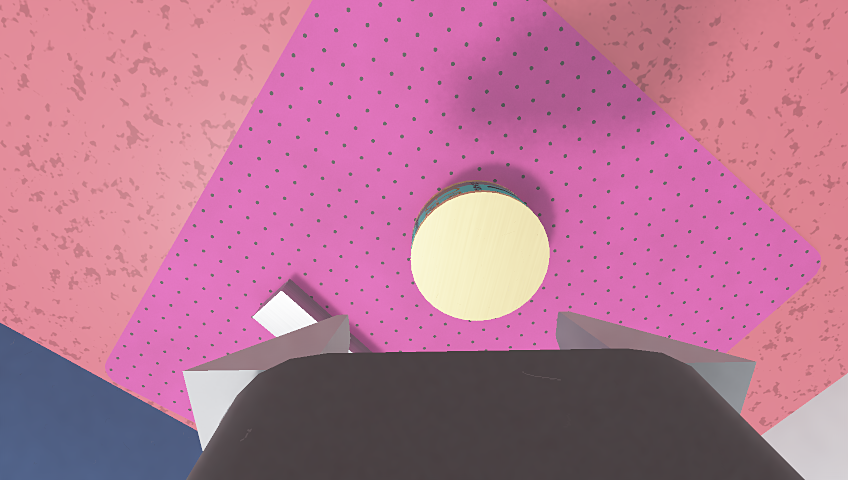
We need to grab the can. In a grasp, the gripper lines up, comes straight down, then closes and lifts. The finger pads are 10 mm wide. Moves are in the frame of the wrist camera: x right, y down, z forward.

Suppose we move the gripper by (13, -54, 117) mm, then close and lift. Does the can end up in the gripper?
No.

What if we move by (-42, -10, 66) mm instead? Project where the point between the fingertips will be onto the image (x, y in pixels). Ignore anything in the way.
(357, 276)

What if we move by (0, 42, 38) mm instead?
(446, 406)

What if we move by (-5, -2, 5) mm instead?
(436, 316)

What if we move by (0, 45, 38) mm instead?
(446, 414)
